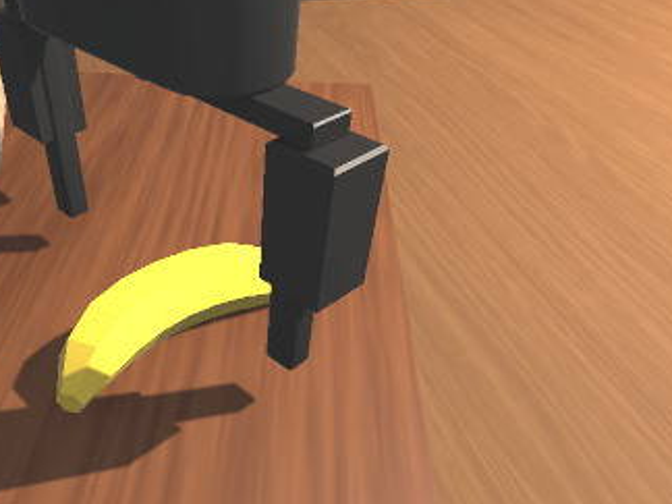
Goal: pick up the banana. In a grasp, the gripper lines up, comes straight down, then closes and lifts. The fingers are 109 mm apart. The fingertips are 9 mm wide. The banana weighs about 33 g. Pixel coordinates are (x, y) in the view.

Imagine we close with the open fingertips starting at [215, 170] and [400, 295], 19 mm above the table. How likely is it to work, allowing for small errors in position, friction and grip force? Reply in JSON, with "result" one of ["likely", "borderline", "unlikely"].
{"result": "unlikely"}
